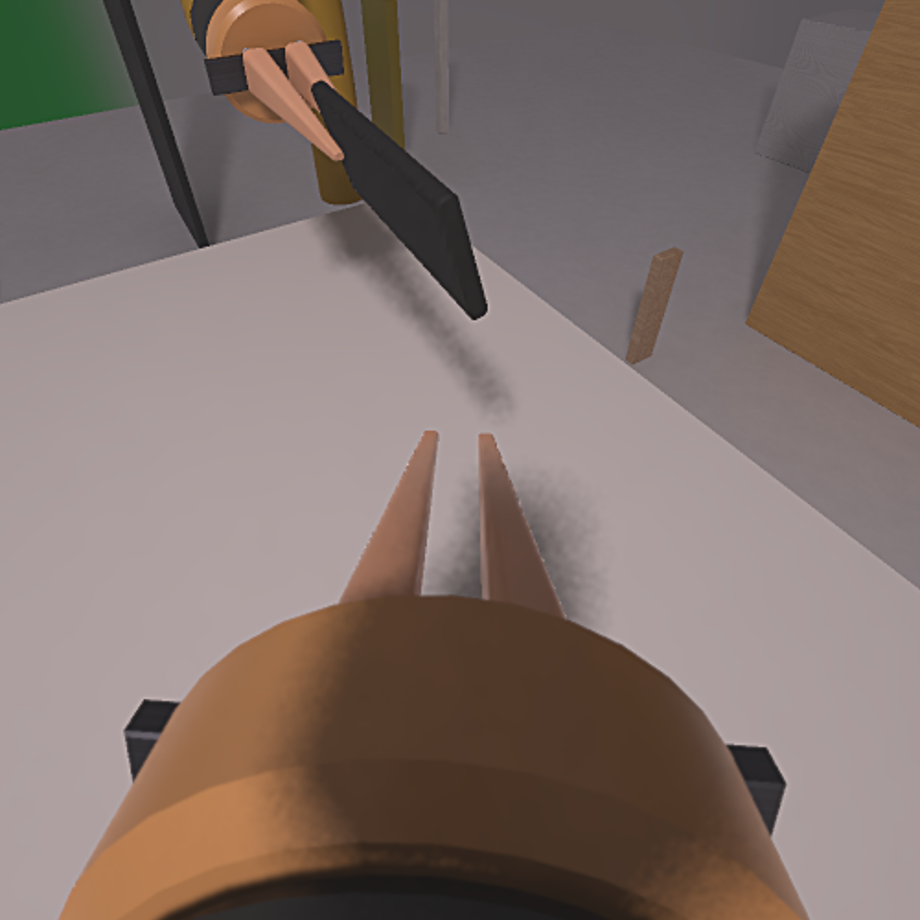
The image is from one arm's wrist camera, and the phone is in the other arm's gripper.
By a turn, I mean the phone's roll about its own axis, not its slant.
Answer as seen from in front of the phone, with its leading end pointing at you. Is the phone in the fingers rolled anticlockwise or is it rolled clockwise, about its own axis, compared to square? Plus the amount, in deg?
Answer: Anticlockwise, 17°
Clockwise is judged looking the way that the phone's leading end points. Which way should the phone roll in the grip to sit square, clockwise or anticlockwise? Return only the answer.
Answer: Anticlockwise
